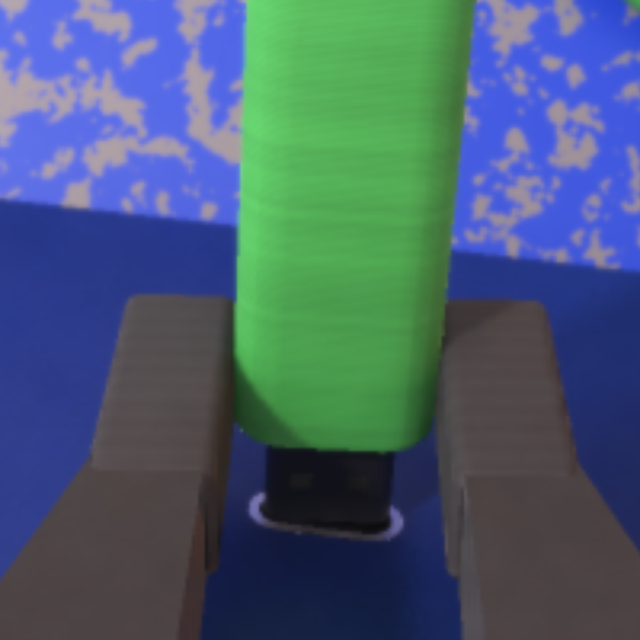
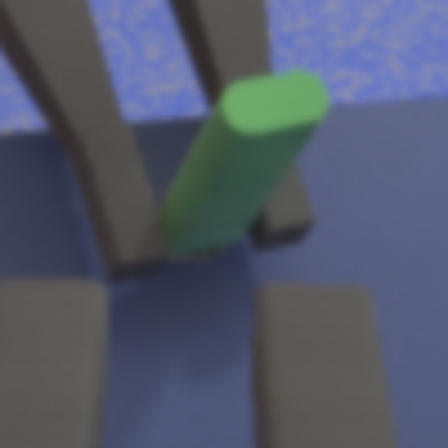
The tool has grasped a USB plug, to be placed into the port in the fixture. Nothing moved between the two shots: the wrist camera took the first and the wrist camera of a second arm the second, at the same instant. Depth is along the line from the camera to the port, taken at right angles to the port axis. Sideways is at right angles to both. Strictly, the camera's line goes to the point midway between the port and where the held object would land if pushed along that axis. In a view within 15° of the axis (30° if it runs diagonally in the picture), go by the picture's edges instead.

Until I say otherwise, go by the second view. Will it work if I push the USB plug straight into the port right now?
No. Twist the USB plug 8 degrees clockwise, as seen from its rear end. Then slide it straight in.
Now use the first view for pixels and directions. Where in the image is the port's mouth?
(325, 515)
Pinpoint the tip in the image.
(326, 512)
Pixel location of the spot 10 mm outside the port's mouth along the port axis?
(334, 385)
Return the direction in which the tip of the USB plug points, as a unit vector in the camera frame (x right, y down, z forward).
[-0.06, 0.89, 0.44]
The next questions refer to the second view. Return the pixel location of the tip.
(188, 244)
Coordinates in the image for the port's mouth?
(188, 244)
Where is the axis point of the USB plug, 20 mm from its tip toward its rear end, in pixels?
(220, 192)
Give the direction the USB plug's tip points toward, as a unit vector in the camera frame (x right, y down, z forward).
[-0.20, 0.33, 0.92]
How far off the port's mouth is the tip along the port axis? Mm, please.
0.2 mm
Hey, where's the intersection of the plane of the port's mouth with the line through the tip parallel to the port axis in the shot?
(188, 245)
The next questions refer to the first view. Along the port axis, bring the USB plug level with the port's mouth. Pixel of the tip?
(326, 514)
